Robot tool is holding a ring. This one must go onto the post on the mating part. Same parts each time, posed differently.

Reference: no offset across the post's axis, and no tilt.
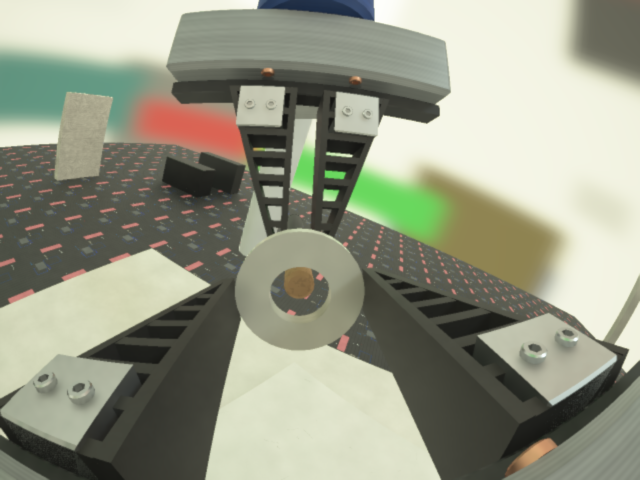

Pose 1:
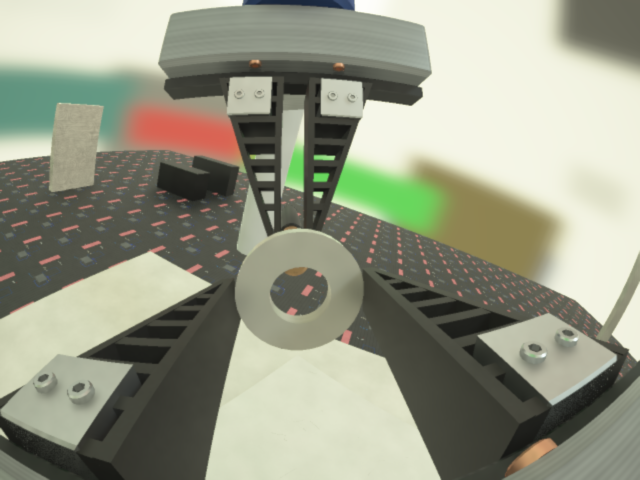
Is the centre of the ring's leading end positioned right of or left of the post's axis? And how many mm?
0 mm
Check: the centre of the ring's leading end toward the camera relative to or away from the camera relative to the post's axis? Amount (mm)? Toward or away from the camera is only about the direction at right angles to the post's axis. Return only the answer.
away, 7 mm
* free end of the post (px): (294, 263)
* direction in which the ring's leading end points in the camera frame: [-0.17, -0.22, 0.96]

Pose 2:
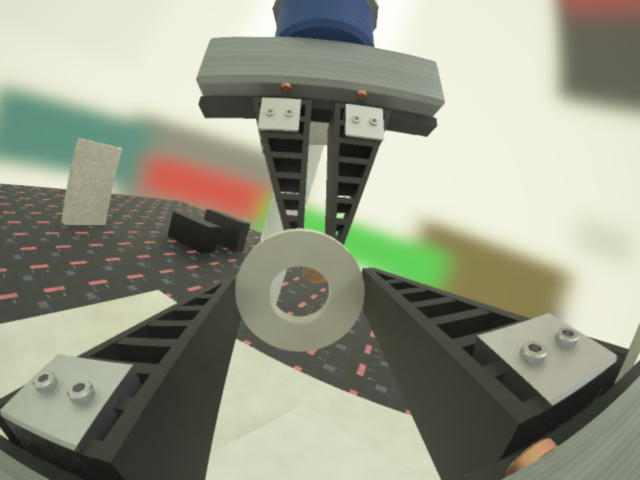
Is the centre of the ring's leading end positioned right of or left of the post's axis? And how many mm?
left, 6 mm
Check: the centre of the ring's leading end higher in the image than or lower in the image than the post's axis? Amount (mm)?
lower, 6 mm
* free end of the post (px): (317, 268)
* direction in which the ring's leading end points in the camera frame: [-0.07, -0.17, 0.98]

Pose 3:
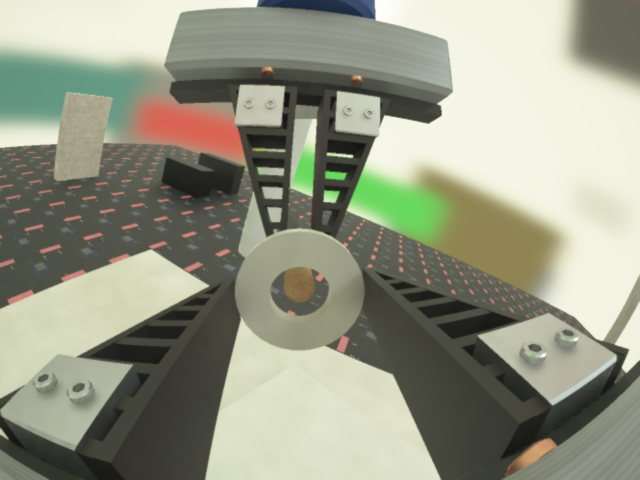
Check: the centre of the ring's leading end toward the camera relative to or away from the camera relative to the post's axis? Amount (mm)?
0 mm
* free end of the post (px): (299, 289)
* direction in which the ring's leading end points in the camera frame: [-0.10, -0.21, 0.97]

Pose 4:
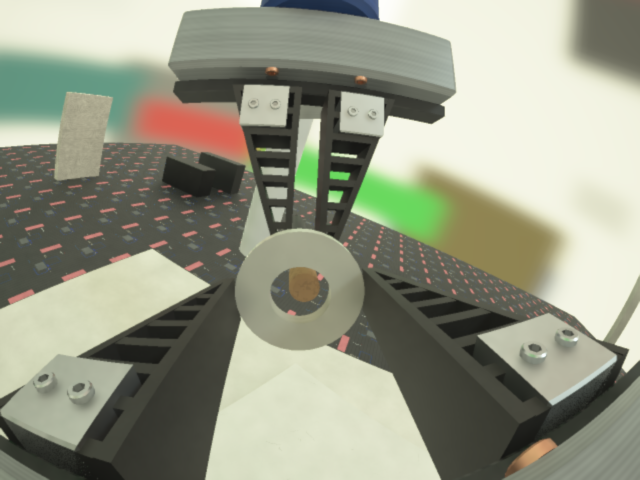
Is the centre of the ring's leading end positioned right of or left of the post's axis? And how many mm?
left, 2 mm
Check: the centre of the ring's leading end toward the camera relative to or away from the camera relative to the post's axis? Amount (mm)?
toward, 1 mm
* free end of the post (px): (304, 289)
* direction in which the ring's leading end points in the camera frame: [-0.10, -0.21, 0.97]

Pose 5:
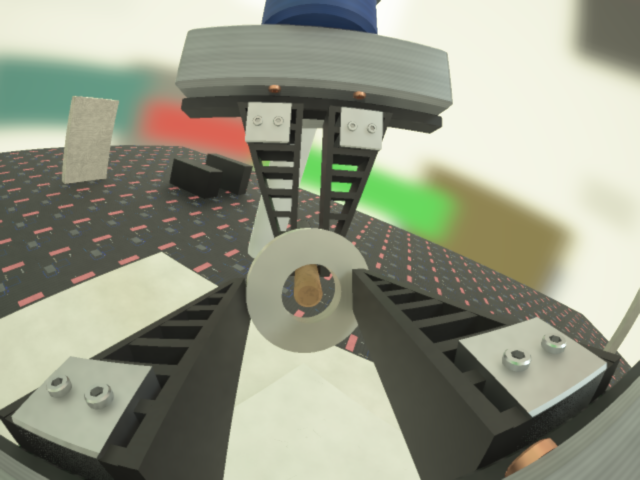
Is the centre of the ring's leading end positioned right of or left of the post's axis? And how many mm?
0 mm
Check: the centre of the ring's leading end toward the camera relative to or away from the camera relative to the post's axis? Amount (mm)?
toward, 5 mm
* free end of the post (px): (308, 295)
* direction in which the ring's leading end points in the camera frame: [-0.30, -0.08, 0.95]

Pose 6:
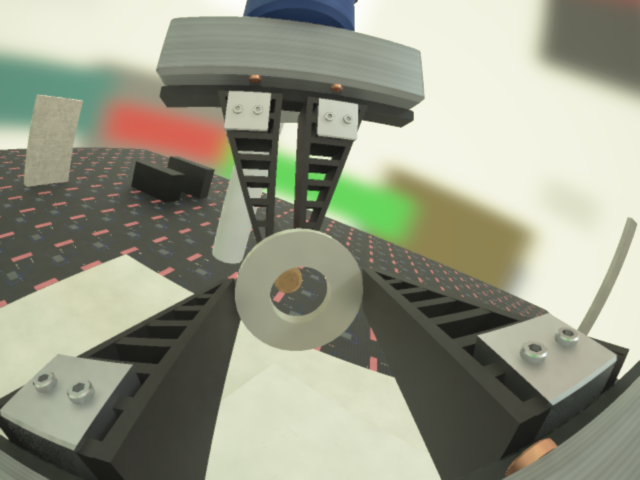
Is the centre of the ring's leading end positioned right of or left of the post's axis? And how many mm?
right, 2 mm
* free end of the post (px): (288, 280)
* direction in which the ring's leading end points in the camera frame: [-0.21, -0.20, 0.96]

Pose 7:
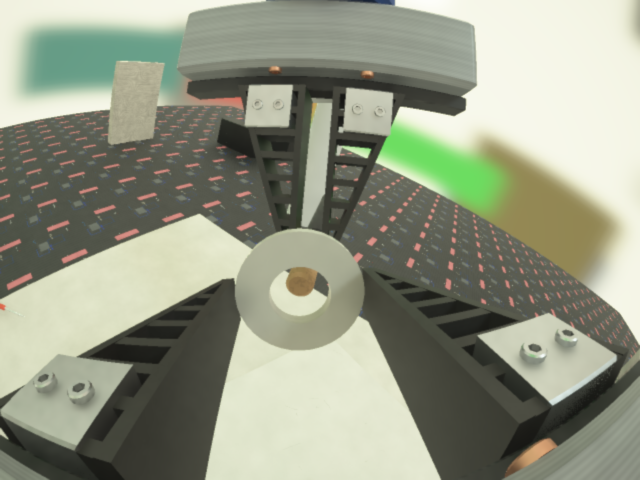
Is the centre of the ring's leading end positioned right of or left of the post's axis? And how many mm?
right, 1 mm
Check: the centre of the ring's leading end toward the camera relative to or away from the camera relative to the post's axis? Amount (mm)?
toward, 4 mm
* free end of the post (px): (299, 286)
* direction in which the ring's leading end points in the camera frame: [-0.10, -0.21, 0.97]
